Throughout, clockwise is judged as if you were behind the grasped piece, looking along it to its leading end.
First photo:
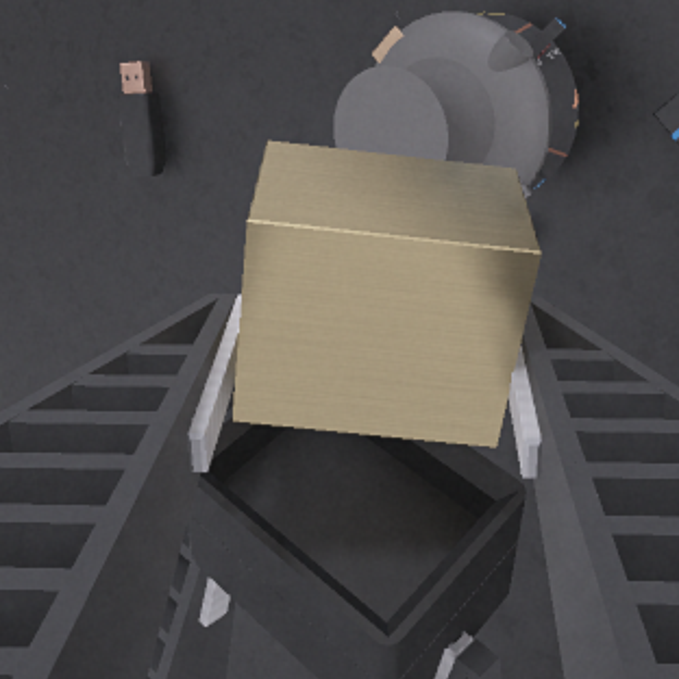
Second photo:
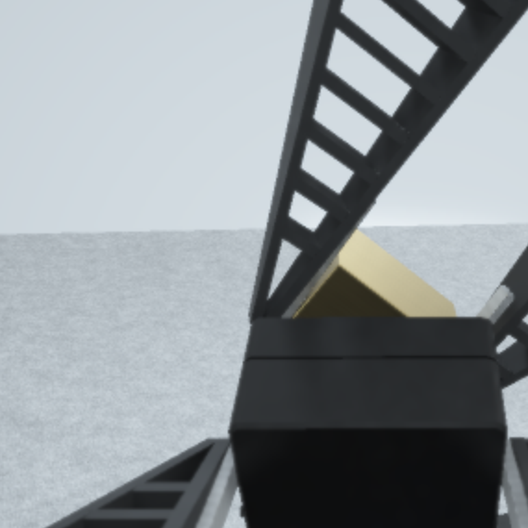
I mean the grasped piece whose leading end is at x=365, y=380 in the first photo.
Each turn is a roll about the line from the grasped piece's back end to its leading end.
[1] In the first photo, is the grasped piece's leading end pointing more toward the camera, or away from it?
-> away

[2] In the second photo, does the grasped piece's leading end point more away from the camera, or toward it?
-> toward

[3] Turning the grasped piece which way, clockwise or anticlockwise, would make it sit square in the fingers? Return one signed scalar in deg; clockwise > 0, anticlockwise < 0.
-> 2

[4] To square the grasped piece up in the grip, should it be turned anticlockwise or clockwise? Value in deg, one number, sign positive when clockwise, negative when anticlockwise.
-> 2
